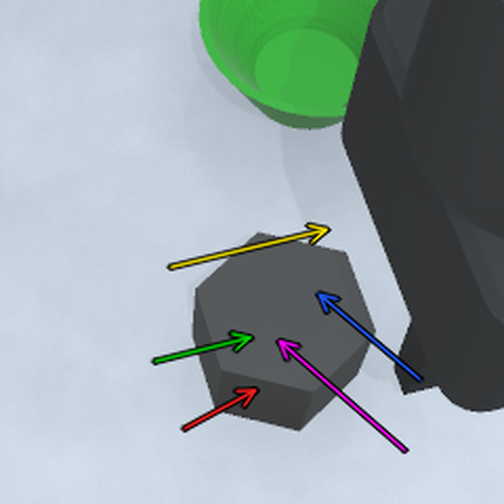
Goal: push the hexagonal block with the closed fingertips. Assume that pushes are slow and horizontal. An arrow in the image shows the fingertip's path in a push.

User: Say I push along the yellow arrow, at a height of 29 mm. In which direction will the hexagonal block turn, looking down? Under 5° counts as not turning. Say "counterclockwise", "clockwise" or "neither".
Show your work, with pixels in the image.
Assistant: The push goes from (170, 267) to (326, 229).
In the image, it goes mostly right.
The center of mass is at (279, 333). Projected to the push's height, it's at (282, 319).
The push's line passes above the center of mass.
Pushing right, above the center of mass, turns it clockwise.
Answer: clockwise
